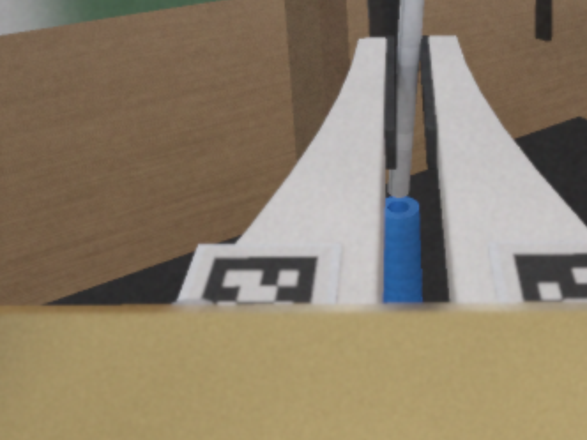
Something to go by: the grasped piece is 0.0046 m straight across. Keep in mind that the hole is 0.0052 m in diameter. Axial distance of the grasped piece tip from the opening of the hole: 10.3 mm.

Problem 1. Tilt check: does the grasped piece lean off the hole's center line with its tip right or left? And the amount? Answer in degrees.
left, 5.3°
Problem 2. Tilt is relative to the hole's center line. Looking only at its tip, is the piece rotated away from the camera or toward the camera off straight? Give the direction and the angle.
Away from the camera, 8.5°
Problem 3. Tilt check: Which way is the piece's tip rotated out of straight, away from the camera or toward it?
The tip is rotated 8.5° away from the camera.
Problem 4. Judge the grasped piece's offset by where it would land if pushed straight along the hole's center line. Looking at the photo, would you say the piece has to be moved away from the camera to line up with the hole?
Yes
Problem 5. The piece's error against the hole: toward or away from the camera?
Toward
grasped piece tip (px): (398, 190)
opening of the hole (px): (398, 207)
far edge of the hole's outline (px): (398, 201)
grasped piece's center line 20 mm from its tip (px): (404, 111)
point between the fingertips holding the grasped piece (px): (407, 52)
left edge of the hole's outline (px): (387, 207)
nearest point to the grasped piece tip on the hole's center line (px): (396, 167)
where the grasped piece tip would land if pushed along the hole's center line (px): (400, 232)
